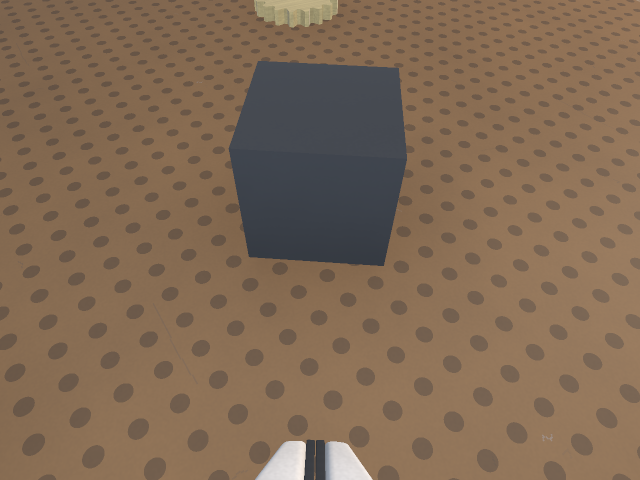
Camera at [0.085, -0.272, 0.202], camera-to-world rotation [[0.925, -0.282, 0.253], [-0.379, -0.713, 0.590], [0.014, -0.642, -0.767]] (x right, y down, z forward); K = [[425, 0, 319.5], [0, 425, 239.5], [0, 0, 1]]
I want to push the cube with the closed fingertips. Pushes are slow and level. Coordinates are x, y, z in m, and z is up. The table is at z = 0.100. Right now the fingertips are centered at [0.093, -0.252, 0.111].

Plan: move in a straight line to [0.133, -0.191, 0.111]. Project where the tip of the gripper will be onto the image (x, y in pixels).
[361, 197]

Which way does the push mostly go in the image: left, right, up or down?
up

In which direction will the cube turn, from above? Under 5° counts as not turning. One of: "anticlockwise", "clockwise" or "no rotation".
anticlockwise

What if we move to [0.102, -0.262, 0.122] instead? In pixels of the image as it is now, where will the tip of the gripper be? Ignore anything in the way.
[387, 475]

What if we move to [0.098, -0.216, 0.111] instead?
[279, 299]

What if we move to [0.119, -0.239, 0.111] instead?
[396, 348]

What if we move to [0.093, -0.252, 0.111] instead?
[315, 451]
